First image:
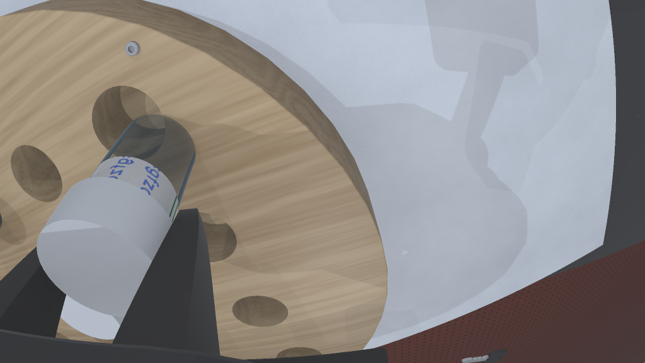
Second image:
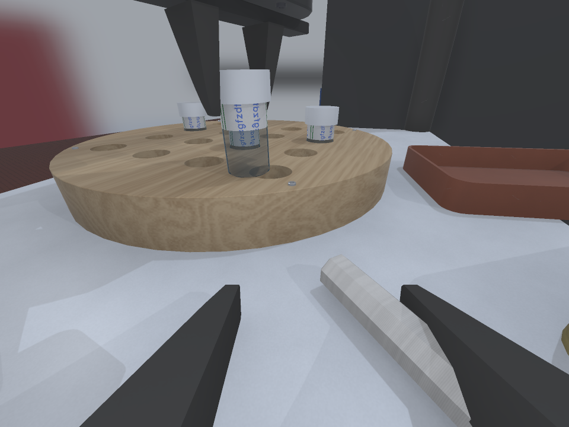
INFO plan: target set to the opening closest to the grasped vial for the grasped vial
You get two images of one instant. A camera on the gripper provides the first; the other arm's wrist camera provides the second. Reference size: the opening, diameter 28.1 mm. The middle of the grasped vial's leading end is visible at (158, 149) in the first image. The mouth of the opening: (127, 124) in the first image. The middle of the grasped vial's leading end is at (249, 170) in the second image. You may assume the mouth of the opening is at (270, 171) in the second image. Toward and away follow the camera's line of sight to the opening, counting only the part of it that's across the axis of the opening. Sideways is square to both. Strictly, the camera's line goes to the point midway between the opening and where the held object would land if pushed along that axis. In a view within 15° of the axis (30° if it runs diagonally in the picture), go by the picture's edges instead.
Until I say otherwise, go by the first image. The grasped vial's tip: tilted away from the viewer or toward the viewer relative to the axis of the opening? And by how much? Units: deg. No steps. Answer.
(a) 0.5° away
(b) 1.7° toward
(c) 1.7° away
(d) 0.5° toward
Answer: c
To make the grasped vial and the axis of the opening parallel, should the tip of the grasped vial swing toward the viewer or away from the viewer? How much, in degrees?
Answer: toward, 1.7°
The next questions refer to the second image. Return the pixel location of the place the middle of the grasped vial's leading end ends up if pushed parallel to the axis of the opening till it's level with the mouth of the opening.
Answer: (249, 171)
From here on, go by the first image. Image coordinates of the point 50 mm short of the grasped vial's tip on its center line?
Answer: (105, 256)
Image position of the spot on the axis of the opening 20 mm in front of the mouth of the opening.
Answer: (102, 155)
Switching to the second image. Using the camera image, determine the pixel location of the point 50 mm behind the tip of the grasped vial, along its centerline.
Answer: (240, 82)
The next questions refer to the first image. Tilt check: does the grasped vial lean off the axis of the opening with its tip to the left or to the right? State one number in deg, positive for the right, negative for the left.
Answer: -1.1
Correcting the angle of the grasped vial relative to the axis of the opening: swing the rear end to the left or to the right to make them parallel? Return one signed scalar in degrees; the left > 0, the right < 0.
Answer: 1.1
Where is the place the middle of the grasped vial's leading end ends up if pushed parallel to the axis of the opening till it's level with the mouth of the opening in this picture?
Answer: (159, 148)
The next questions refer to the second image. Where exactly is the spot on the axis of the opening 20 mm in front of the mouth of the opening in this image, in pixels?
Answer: (269, 139)
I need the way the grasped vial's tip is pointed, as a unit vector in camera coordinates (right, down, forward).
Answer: [0.02, 0.86, 0.50]
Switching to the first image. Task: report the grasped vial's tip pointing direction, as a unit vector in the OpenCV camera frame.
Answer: [-0.11, -0.56, 0.82]
